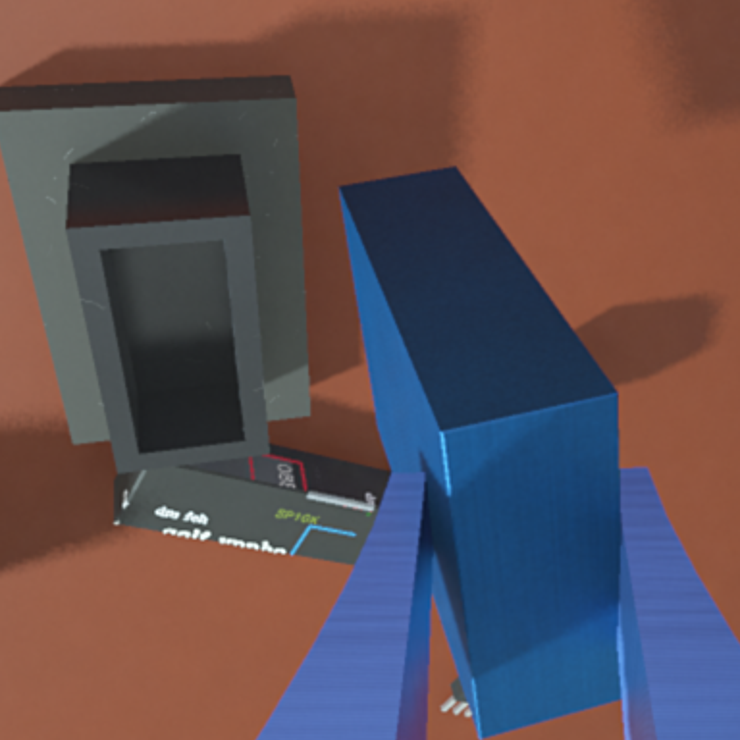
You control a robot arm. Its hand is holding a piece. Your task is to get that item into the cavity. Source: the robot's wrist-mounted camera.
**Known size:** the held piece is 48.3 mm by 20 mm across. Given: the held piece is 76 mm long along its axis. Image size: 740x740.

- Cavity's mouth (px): (179, 354)
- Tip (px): (414, 303)
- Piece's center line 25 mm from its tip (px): (446, 372)
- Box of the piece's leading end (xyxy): [338, 165, 480, 427]
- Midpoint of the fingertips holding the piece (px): (520, 504)
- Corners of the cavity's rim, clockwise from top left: (99, 249), (225, 239), (245, 441), (138, 454)
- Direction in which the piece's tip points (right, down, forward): [-0.27, -0.47, 0.84]
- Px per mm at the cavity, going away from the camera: 4.2
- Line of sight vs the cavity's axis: 40°
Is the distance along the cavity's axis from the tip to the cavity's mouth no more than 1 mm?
No
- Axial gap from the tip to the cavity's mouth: 12 mm
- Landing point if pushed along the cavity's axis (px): (402, 265)
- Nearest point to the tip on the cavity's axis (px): (181, 395)
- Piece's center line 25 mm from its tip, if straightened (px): (445, 397)
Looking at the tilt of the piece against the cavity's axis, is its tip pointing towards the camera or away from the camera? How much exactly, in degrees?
11° away
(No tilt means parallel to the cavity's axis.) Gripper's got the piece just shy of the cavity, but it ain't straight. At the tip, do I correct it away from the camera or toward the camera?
Toward
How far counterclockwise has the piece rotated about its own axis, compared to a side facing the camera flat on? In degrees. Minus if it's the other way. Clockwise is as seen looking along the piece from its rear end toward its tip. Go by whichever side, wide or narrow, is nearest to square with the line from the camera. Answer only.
-15
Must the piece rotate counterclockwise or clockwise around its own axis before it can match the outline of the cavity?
Clockwise
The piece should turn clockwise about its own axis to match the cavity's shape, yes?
Yes
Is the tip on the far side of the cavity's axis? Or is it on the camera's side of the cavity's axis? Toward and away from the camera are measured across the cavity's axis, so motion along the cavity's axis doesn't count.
Camera's side
